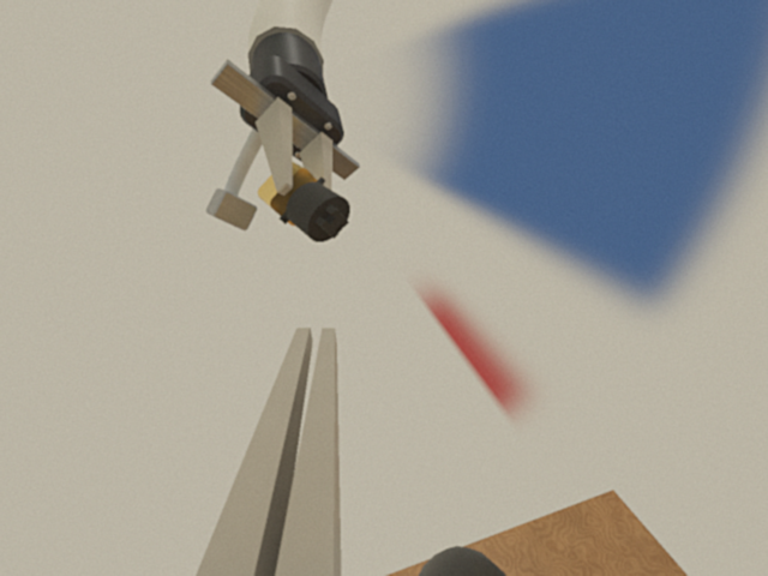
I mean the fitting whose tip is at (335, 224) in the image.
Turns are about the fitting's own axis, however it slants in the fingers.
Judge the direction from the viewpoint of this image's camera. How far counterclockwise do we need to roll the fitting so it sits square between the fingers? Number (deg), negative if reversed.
12
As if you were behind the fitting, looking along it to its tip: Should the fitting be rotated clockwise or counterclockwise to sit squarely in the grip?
Clockwise
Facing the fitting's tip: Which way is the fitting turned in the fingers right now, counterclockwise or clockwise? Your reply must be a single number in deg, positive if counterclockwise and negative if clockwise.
-12
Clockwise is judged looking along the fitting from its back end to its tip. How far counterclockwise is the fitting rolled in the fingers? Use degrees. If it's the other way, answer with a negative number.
12
